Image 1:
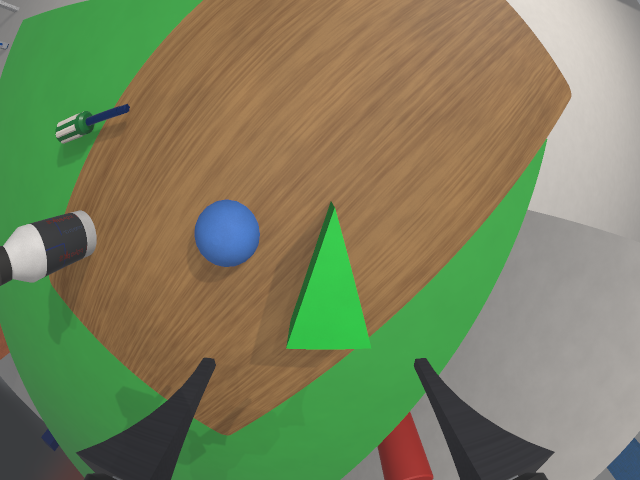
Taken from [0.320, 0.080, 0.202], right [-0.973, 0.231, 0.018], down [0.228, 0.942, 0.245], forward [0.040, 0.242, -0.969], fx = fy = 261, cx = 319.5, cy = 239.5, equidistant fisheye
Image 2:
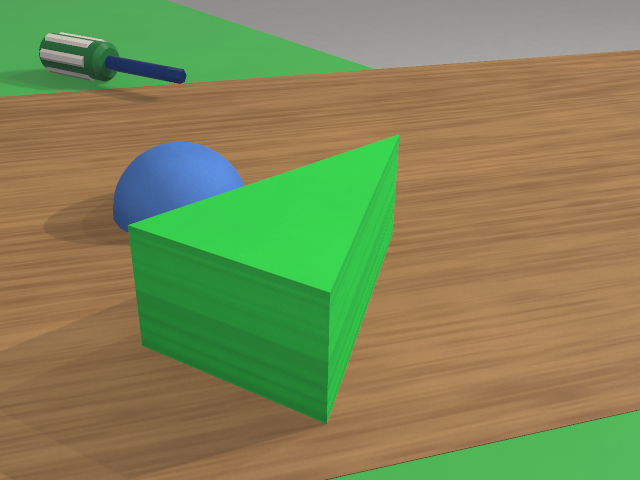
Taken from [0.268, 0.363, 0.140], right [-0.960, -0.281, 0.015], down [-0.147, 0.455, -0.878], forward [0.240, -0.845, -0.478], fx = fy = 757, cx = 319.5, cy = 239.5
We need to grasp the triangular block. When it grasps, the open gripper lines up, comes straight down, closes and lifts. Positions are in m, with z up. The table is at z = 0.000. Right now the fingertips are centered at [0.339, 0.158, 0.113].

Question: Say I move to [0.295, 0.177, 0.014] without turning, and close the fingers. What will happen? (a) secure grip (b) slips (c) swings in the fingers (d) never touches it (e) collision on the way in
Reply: e

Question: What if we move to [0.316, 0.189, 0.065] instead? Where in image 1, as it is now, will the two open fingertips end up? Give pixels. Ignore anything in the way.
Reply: [290, 344] and [426, 339]

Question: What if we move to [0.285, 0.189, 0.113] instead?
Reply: [344, 392] and [501, 367]
